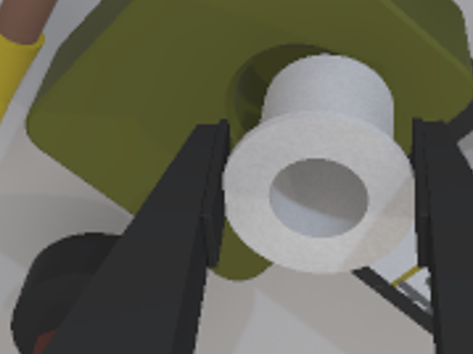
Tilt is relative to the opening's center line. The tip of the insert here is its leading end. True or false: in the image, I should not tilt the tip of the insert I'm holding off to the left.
False
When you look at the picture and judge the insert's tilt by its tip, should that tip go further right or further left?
The tip should go further left.
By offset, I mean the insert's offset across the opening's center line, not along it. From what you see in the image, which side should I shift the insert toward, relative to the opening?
The left
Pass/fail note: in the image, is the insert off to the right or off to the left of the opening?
Off to the right
